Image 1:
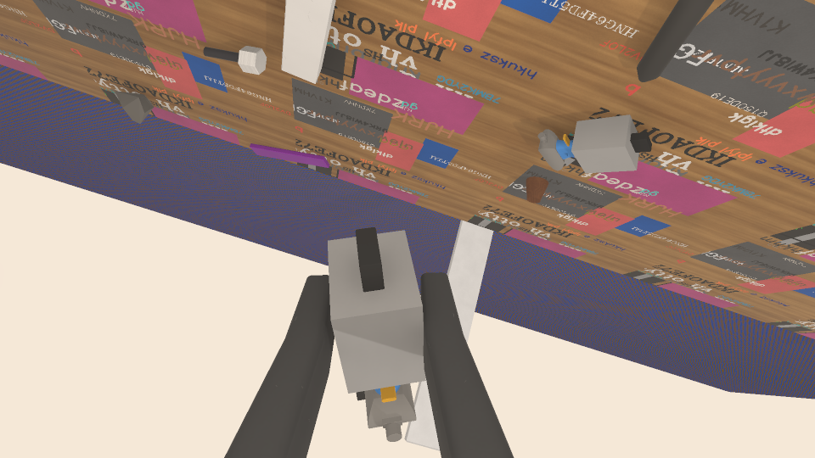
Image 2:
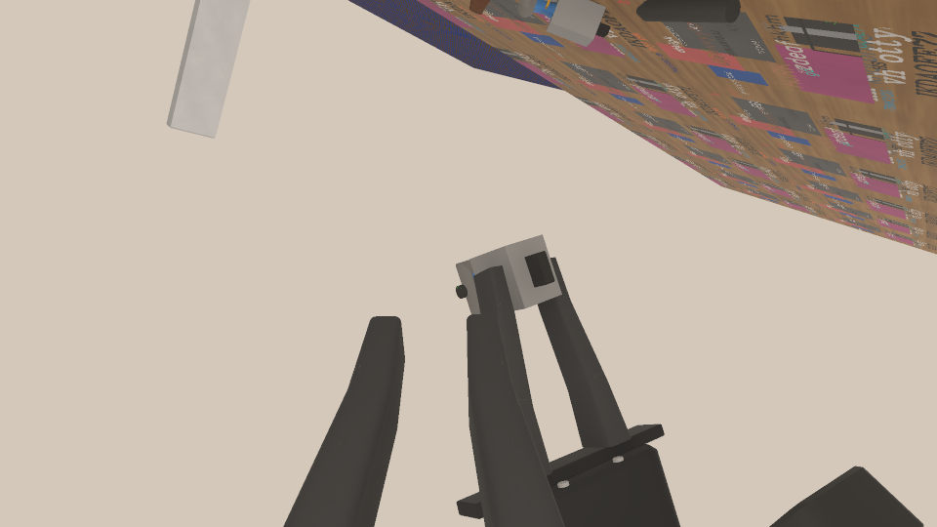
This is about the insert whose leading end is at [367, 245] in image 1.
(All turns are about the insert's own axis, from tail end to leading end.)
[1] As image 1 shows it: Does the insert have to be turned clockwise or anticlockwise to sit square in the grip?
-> Clockwise
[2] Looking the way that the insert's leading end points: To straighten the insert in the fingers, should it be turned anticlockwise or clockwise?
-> Anticlockwise
